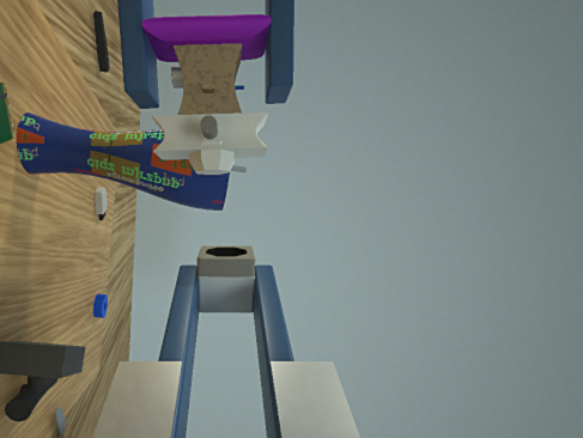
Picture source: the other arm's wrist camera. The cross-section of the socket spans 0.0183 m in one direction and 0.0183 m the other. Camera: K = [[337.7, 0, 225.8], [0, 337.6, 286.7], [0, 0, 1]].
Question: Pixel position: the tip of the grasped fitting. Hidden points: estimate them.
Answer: (212, 172)
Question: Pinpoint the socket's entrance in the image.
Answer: (226, 251)
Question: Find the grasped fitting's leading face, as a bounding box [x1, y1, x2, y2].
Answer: [195, 169, 228, 174]
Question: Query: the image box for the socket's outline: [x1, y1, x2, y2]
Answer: [205, 247, 247, 256]
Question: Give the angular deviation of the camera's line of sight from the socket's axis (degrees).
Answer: 76°
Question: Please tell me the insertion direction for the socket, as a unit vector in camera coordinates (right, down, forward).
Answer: [0.00, 0.94, 0.34]
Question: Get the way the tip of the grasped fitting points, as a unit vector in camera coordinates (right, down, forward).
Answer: [0.02, 0.98, 0.19]
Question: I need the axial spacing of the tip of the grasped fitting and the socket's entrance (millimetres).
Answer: 33.8 mm
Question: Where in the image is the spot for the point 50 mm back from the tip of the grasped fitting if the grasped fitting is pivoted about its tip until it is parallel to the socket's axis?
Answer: (211, 24)
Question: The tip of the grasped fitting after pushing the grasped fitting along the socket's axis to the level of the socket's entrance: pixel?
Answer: (213, 253)
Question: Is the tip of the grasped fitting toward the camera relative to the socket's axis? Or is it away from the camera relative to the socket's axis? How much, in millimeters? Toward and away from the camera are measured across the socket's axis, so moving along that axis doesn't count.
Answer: Can't tell exactly from this view: somewhere between 12.0 mm toward and 2.0 mm toward. I'd look again from closer, or from another side.
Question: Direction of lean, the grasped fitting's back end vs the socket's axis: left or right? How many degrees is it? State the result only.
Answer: left, 1°
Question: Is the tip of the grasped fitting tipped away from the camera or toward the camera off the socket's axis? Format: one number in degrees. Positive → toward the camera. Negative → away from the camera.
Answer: 8
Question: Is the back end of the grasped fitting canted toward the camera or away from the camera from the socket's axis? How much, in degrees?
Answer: away, 8°
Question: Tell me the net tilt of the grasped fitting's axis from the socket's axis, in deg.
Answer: 9°
